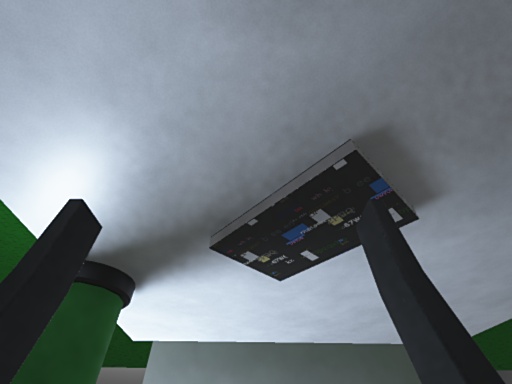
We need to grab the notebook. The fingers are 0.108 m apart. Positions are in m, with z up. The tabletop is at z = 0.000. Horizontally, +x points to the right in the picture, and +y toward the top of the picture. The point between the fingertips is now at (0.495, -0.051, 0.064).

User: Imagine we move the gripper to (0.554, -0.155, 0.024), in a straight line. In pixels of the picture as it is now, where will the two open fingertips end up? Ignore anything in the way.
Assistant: (248, 258) and (381, 258)

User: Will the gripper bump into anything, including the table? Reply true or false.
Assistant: false

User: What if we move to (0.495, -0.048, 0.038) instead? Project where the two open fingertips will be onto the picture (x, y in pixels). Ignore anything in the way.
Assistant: (115, 166) and (347, 166)

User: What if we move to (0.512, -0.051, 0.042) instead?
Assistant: (151, 176) and (382, 177)

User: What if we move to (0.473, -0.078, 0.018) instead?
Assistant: (112, 184) and (290, 184)

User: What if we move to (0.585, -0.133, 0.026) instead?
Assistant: (289, 245) and (433, 245)

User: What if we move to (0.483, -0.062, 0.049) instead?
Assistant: (93, 205) and (320, 205)
